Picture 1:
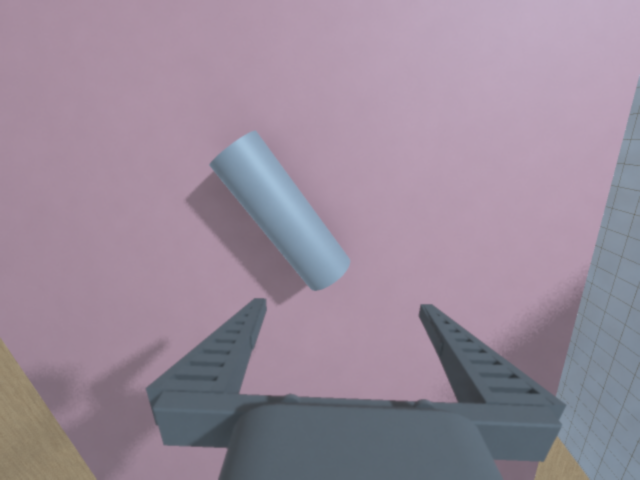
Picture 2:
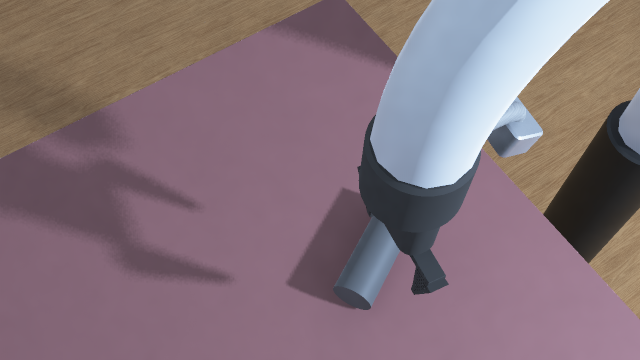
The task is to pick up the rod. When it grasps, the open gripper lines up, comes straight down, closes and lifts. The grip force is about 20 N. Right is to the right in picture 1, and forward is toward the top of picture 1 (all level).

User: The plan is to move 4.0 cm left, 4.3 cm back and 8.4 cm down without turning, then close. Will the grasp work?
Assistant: No

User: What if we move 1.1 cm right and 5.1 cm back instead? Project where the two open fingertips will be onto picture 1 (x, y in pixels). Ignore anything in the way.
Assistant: (294, 385) and (427, 390)

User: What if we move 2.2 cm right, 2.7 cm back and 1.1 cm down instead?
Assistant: (315, 334) and (447, 338)

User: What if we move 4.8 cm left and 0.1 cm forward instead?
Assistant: (164, 300) and (315, 305)

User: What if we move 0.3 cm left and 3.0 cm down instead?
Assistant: (272, 272) and (398, 276)
